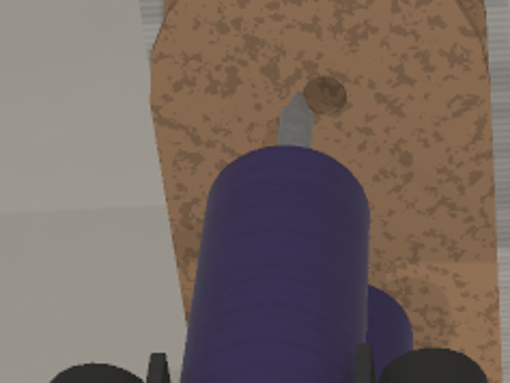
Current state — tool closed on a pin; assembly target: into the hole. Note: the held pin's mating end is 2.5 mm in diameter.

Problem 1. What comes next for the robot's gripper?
Move the pin 2 mm to the right and 1 mm away from the viewer. Then push it straight in.
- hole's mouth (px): [324, 95]
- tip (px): [299, 93]
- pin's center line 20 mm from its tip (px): [285, 243]
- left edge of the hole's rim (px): [302, 93]
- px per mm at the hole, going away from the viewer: 11.5
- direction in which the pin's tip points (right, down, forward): [-0.02, -0.63, 0.78]
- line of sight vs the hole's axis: 30 deg
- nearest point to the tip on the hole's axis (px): [324, 102]
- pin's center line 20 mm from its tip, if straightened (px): [285, 243]
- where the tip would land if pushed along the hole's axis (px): [299, 86]
